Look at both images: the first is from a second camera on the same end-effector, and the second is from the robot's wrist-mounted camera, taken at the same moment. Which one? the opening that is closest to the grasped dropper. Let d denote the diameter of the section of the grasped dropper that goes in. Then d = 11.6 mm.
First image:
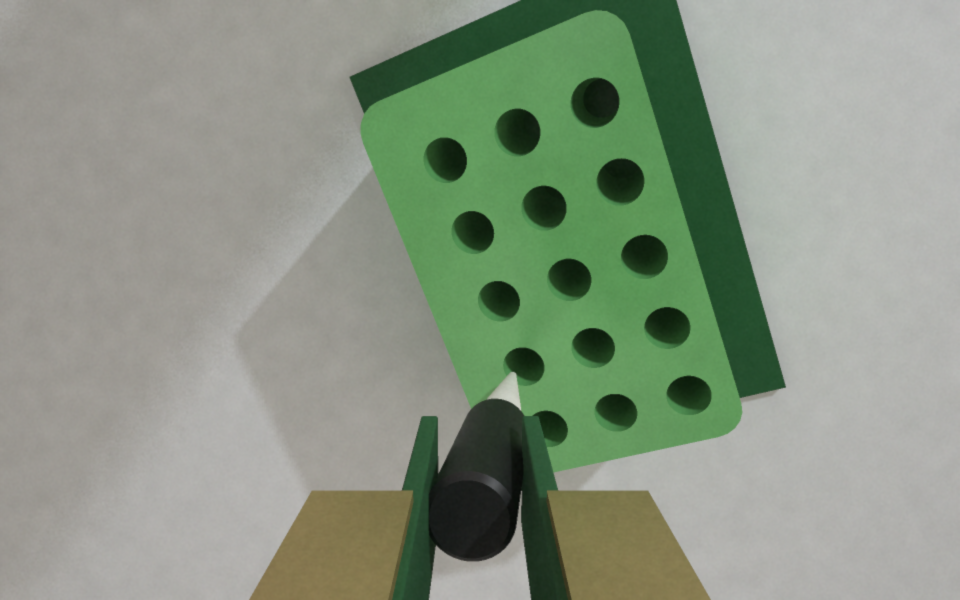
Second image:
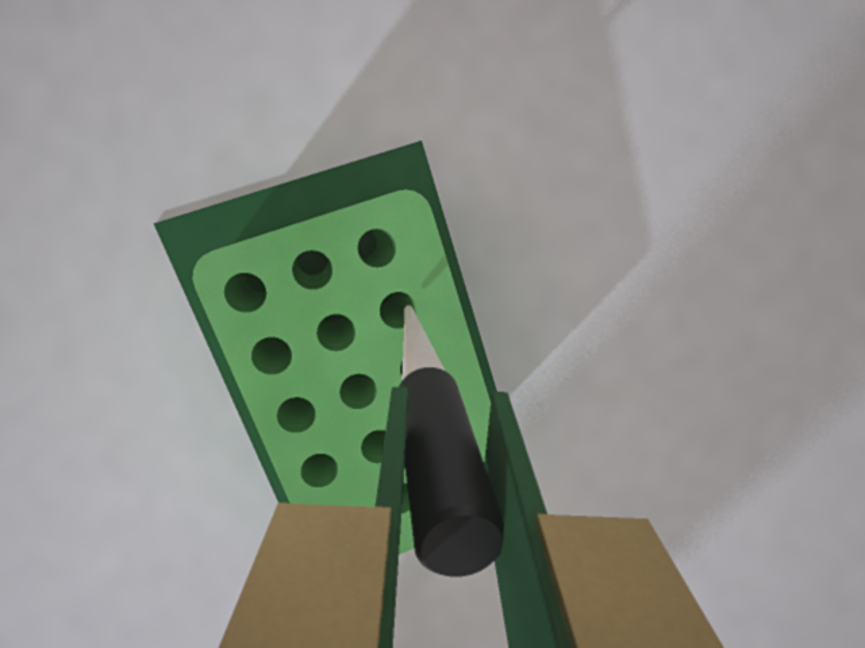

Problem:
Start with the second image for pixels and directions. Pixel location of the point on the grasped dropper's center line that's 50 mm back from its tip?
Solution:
(426, 387)
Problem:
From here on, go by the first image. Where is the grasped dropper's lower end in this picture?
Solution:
(512, 375)
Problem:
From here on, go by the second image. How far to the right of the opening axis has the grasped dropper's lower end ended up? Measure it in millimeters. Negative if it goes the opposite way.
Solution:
2.7
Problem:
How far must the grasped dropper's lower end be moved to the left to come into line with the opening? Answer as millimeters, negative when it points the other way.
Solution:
2.7
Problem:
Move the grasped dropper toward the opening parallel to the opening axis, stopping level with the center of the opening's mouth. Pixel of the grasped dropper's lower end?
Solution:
(406, 306)
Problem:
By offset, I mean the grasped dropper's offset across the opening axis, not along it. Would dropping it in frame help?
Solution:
Yes
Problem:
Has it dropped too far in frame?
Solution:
No
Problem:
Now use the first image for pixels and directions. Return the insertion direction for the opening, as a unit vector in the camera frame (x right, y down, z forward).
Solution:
[0.21, -0.31, 0.93]
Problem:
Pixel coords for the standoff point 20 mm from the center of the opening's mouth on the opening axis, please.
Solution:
(512, 396)
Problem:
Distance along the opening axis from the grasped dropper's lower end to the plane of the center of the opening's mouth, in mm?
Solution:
4.3 mm
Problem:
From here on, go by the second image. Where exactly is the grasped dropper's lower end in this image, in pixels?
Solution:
(408, 308)
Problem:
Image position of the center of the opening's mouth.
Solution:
(398, 310)
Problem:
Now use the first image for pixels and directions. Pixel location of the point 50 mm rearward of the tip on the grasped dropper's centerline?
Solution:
(497, 426)
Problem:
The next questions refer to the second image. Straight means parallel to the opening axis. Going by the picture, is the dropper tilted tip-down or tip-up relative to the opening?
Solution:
tip-up
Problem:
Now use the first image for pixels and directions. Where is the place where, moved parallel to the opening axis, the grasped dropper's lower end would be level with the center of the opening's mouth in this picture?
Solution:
(514, 369)
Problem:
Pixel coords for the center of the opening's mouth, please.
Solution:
(523, 366)
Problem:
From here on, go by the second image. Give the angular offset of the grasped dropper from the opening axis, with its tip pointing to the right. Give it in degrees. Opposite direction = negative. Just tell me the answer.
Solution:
6
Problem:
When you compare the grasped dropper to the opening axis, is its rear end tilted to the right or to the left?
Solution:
left
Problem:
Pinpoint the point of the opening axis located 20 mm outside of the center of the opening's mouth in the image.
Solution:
(409, 321)
